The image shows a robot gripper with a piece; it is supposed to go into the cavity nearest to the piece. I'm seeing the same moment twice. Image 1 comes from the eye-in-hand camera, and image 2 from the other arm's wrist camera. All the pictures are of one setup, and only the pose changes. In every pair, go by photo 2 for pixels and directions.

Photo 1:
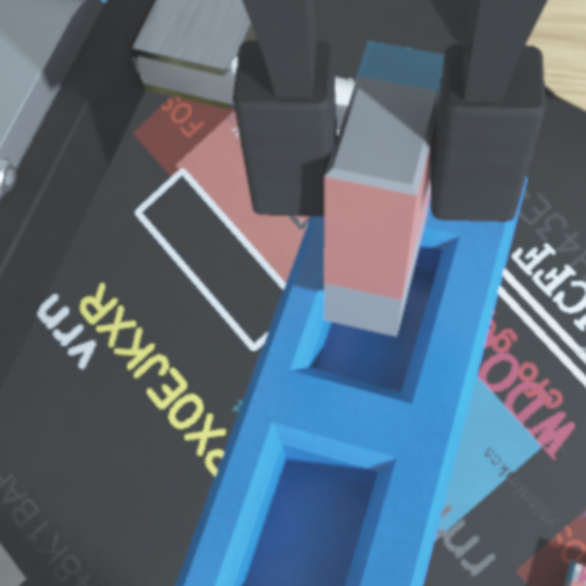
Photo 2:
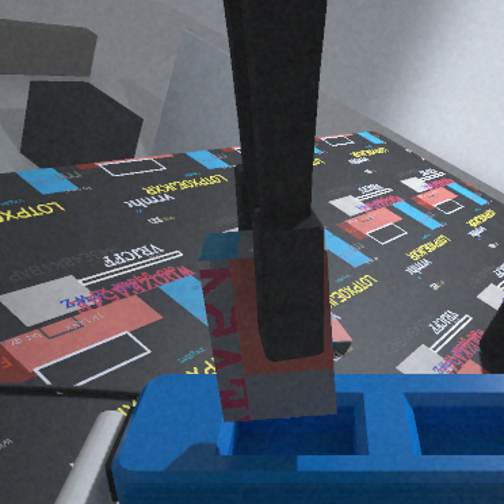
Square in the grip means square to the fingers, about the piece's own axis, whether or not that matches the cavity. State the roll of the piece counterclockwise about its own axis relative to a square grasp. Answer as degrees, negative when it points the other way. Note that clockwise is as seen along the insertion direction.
-11

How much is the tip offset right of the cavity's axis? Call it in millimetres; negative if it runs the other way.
-2

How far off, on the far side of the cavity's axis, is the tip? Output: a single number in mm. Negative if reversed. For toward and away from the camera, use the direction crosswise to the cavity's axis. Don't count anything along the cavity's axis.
-1

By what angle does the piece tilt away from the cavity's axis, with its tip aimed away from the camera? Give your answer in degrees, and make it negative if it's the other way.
-1
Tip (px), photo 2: (281, 403)
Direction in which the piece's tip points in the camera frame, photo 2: [0.06, 0.90, 0.44]

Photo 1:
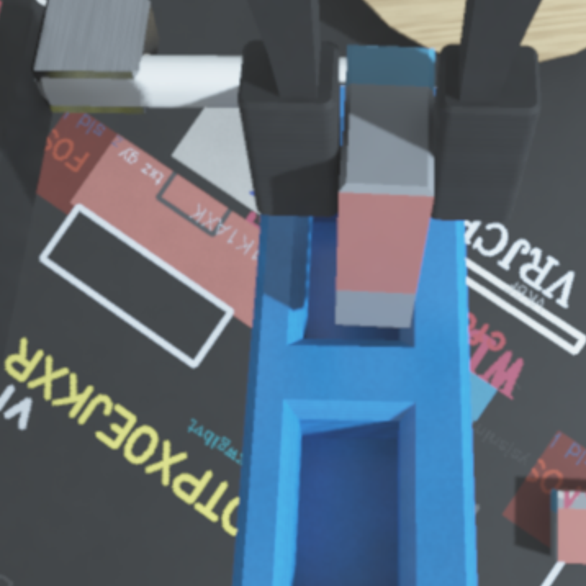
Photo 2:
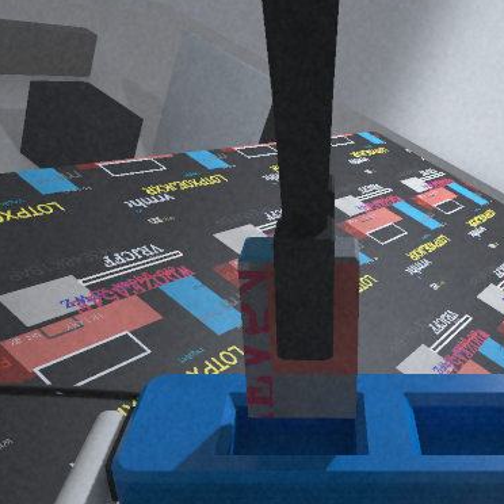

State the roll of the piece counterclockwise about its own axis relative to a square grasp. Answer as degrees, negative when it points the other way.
0

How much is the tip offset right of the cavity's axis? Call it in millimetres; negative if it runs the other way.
2

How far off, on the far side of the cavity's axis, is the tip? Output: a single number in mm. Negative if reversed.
3

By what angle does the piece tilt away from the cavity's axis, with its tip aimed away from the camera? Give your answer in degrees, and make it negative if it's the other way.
-2
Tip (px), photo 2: (303, 403)
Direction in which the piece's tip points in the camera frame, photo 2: [0.00, 0.91, 0.42]

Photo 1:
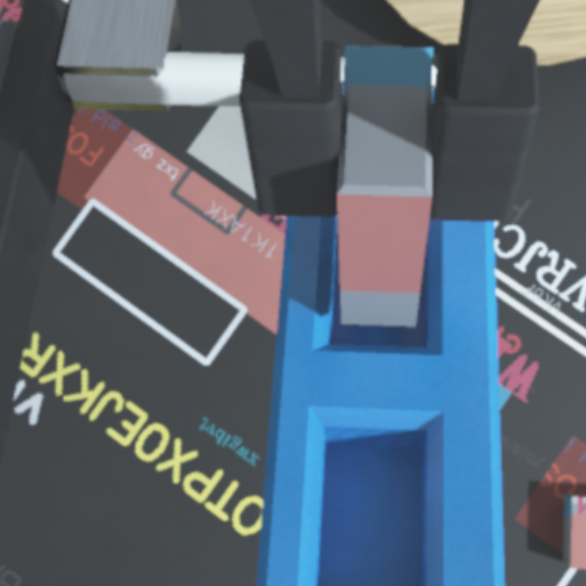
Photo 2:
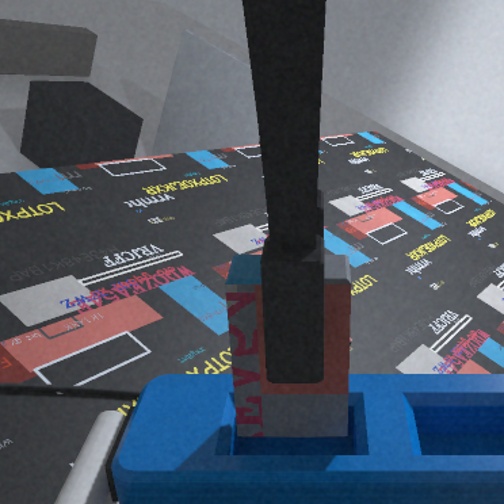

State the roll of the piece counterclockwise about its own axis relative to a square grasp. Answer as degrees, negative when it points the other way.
0

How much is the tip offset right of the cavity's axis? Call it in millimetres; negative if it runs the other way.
0

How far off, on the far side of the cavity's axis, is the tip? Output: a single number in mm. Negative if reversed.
0

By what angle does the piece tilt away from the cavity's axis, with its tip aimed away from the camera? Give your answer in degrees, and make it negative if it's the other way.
0
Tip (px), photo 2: (293, 420)
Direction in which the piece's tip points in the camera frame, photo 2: [0.00, 0.89, 0.45]
